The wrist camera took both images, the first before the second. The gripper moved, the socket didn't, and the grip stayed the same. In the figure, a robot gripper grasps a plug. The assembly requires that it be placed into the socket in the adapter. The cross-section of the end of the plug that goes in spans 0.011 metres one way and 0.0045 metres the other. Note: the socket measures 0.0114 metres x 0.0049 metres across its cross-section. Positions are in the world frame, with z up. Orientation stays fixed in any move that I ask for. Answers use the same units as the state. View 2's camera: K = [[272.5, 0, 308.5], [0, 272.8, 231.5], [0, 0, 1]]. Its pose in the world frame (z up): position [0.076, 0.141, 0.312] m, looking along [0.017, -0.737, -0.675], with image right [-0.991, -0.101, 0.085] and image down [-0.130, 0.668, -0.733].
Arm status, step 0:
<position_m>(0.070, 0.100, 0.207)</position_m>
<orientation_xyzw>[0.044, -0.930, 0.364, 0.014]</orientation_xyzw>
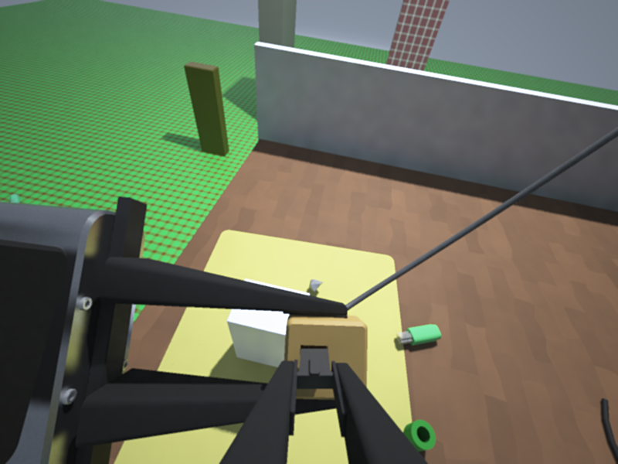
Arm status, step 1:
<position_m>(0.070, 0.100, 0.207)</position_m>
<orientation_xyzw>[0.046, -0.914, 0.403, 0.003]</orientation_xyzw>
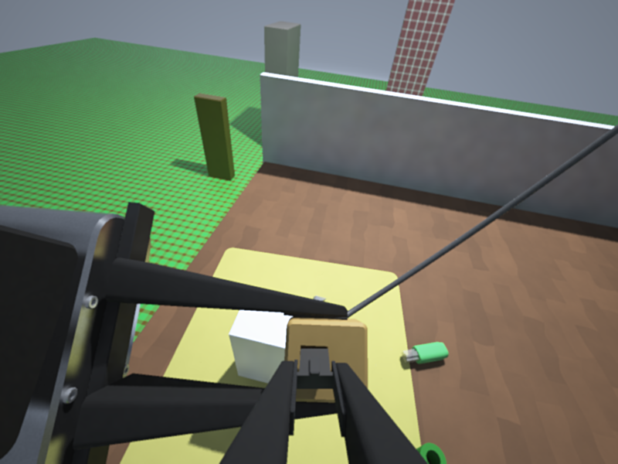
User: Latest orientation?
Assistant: [0.046, -0.914, 0.403, 0.003]
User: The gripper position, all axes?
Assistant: (0.070, 0.100, 0.207)
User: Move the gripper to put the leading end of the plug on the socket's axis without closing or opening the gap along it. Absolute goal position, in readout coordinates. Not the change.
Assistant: (0.070, 0.100, 0.207)
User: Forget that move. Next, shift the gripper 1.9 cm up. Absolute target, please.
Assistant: (0.070, 0.100, 0.226)
